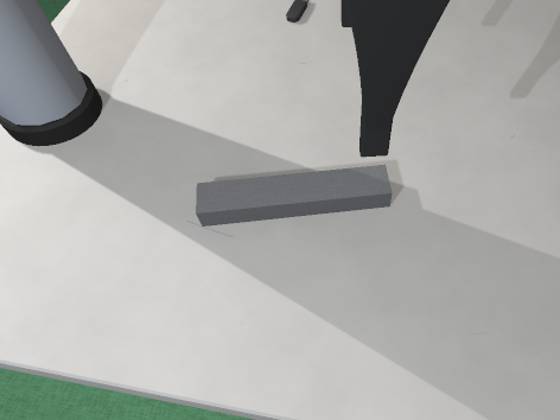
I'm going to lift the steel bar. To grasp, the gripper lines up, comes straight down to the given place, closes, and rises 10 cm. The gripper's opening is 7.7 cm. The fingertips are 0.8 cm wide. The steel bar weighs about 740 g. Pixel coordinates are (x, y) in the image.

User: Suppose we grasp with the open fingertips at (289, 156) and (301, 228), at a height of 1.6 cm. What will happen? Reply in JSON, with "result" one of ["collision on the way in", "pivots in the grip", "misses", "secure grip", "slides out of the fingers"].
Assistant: {"result": "secure grip"}
